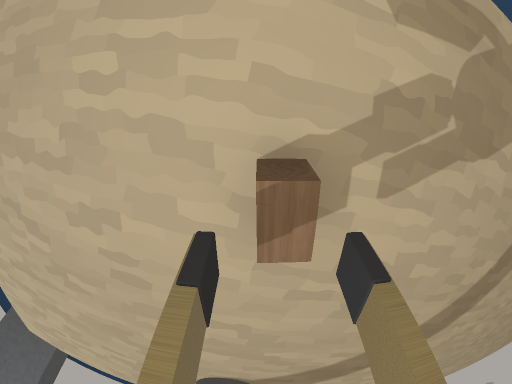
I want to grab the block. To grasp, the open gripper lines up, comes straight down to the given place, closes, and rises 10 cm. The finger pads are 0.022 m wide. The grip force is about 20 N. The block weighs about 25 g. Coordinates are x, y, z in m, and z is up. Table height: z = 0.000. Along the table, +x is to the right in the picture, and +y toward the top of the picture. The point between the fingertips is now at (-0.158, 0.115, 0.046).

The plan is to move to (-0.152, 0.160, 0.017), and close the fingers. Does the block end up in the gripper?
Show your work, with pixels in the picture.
Open fingertips: (234, 136) and (347, 140)
Their height above the table: 0.017 m
Way in: clear.
Between the pads: nothing. They close 0.004 m to the side of it.
Answer: No

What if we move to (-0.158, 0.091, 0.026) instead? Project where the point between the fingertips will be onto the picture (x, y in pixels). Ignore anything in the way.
(275, 265)

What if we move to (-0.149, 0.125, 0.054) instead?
(305, 248)
